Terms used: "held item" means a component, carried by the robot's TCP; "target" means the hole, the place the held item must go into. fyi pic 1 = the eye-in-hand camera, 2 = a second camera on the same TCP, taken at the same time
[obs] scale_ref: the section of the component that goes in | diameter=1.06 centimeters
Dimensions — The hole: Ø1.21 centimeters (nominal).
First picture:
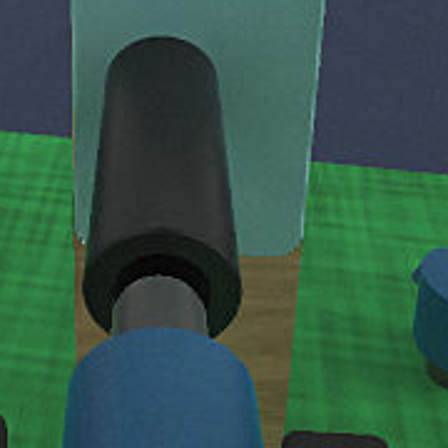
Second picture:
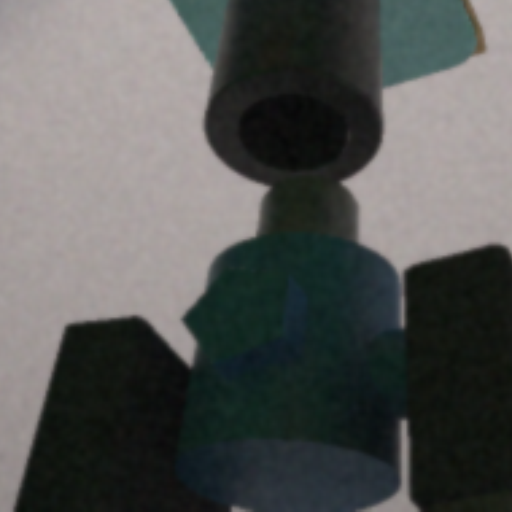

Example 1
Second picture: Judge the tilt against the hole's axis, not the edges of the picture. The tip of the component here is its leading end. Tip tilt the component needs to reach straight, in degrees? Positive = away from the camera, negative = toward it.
+2°
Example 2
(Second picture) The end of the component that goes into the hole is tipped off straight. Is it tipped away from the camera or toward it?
toward
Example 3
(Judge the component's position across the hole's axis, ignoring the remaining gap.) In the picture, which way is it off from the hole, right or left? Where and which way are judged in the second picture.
right
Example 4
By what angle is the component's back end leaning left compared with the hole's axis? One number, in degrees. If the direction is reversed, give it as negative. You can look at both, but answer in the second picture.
0
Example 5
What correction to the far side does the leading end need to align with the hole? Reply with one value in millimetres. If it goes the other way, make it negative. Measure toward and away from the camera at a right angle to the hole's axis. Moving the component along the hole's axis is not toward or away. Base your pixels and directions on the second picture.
-4.0
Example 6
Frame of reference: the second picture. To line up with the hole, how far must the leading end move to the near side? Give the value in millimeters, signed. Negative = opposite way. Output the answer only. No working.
4.0
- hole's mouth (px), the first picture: [161, 294]
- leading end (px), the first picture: [158, 309]
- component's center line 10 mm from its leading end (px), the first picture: [160, 390]
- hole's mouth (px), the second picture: [292, 134]
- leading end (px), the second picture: [310, 202]
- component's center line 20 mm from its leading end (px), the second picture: [297, 360]
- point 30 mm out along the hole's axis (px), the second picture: [271, 365]
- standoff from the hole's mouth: 6.4 mm
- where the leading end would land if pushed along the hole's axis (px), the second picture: [313, 160]
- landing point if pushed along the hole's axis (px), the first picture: [159, 264]
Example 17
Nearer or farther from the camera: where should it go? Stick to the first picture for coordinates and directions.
farther
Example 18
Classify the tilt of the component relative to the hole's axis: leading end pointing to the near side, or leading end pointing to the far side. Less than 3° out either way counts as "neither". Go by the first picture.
neither
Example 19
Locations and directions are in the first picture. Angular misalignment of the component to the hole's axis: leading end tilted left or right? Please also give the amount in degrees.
left, 1°
